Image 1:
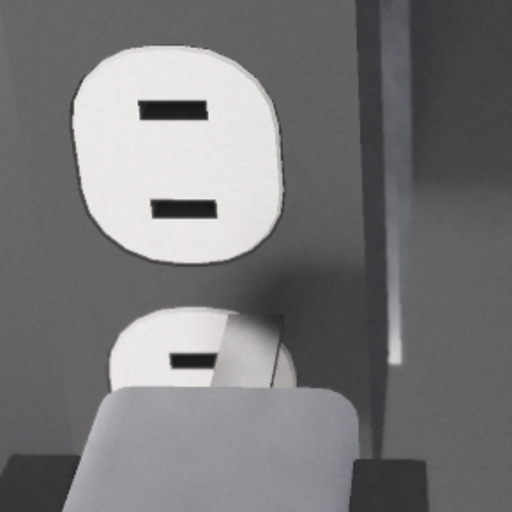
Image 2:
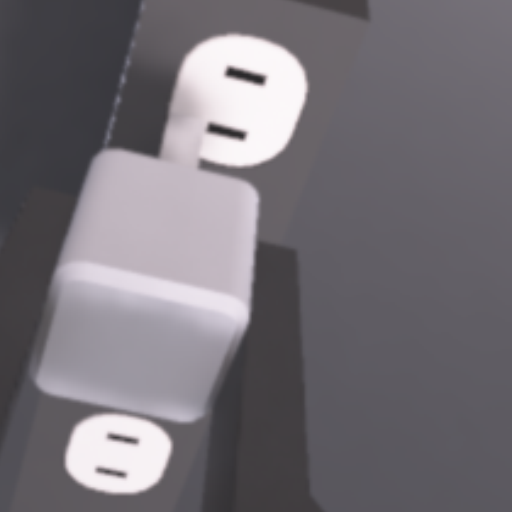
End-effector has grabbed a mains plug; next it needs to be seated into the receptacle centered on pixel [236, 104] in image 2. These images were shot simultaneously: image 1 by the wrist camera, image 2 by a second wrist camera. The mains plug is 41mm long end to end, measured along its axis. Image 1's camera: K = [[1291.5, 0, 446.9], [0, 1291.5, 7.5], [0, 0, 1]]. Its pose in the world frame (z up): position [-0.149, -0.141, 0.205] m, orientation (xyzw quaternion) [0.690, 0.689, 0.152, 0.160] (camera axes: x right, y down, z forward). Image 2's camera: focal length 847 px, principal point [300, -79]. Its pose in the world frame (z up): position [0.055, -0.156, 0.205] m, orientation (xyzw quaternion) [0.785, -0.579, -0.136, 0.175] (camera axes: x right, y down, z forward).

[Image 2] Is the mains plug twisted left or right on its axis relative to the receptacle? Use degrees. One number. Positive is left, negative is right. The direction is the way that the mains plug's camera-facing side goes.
-1

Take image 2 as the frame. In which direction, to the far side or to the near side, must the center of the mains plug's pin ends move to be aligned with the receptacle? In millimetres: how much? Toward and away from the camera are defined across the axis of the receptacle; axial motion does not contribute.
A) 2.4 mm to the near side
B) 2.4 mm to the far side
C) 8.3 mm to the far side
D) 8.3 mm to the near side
D

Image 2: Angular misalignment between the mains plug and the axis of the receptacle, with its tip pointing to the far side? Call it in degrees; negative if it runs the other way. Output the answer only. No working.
0
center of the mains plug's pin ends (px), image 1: [260, 361]
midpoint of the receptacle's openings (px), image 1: [205, 402]
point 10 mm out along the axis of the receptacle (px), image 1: [189, 464]
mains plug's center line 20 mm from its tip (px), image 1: [232, 494]
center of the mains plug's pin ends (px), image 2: [178, 146]
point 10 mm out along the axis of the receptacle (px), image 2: [231, 142]
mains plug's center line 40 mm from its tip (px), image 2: [135, 348]
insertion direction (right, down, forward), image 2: [0.01, -0.43, 0.90]
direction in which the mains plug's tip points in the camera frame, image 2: [0.01, -0.43, 0.90]
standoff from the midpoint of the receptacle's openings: 3.3 mm
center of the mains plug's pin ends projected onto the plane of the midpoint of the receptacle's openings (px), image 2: [180, 133]
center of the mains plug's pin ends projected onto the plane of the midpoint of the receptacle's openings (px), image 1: [264, 342]

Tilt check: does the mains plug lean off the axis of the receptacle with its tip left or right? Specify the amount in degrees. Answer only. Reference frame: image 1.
0 degrees
